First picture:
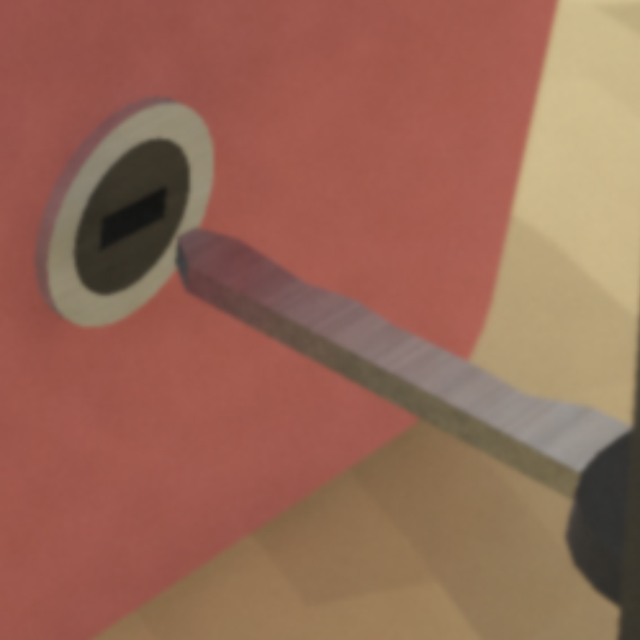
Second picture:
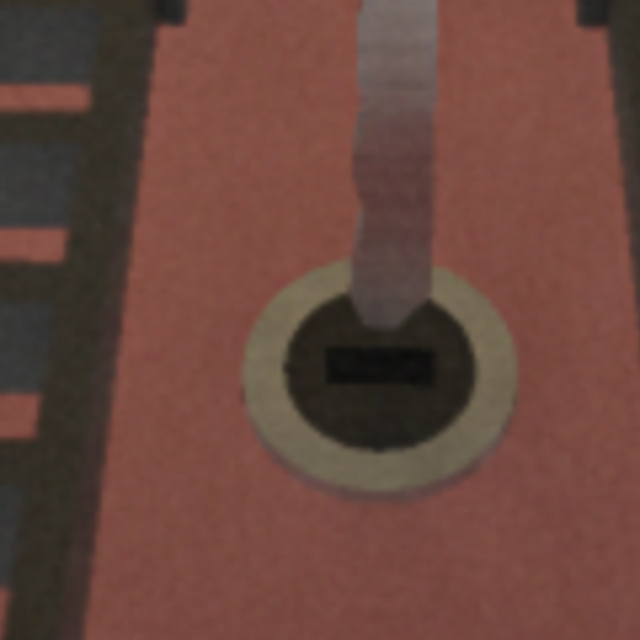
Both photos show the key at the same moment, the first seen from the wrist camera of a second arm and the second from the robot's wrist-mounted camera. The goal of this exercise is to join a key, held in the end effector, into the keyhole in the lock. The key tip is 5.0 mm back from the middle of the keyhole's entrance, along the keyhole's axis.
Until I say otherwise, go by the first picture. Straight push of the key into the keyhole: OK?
Yes. It's lined up and straight, so guide it straight in.

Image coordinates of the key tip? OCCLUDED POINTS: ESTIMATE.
(185,244)

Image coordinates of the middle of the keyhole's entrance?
(133,217)

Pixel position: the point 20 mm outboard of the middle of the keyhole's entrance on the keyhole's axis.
(356,334)

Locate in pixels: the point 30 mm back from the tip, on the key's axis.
(554,437)

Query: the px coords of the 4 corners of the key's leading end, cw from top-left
(177,236), (195,226), (192,253), (174,262)

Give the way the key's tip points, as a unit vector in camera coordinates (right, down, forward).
[-0.64, -0.45, 0.62]

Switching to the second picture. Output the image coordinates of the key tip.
(380,312)

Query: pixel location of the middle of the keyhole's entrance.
(380,366)

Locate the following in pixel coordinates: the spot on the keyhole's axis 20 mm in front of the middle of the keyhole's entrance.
(381,139)

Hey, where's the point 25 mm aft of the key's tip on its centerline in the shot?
(382,13)

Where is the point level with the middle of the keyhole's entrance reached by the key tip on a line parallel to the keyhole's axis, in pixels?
(380,366)

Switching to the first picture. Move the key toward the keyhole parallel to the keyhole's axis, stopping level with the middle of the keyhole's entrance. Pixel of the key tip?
(133,217)
